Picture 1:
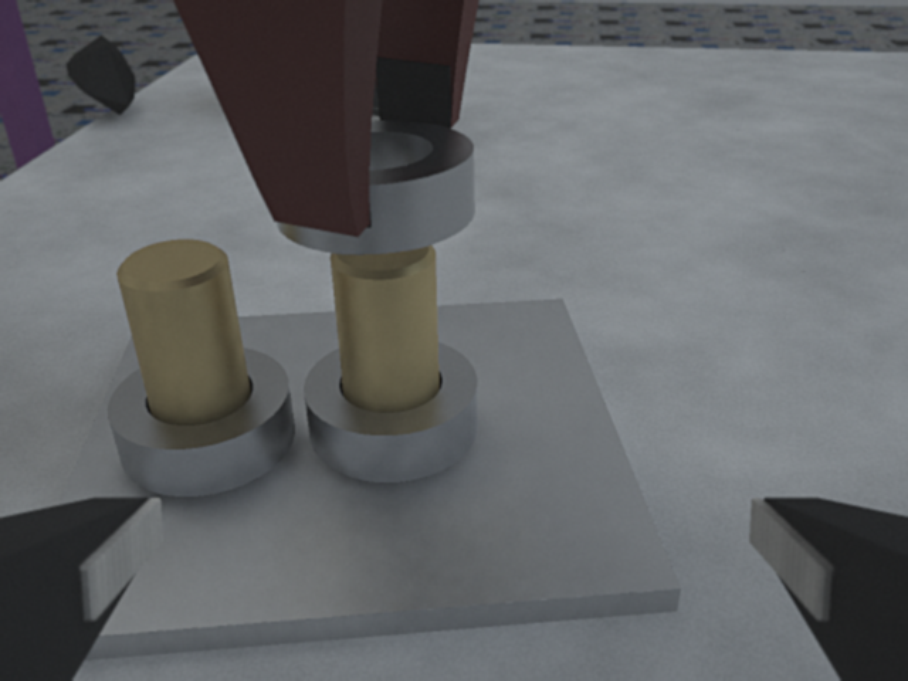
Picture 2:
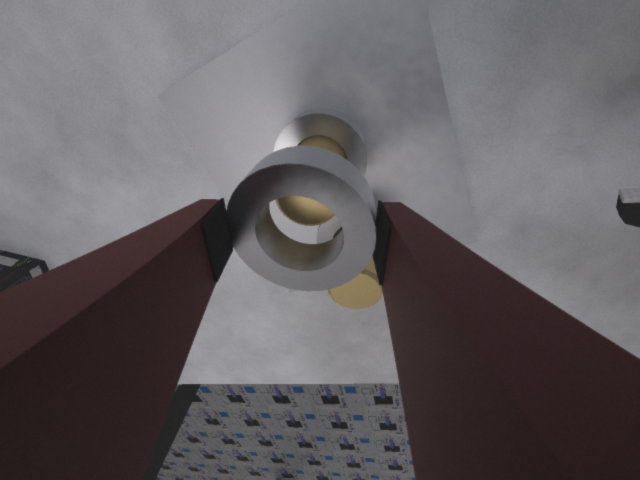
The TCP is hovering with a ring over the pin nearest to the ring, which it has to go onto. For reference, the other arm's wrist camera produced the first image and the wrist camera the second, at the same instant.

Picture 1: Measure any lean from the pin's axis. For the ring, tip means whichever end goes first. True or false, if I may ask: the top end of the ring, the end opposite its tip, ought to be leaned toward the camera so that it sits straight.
True
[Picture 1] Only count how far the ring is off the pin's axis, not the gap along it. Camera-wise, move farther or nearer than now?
Farther
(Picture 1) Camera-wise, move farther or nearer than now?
Farther
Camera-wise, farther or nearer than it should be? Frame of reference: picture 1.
Nearer
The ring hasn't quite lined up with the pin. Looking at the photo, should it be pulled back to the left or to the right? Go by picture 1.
It should be pulled back to the right.
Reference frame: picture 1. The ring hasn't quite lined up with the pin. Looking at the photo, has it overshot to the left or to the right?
It has overshot to the left.
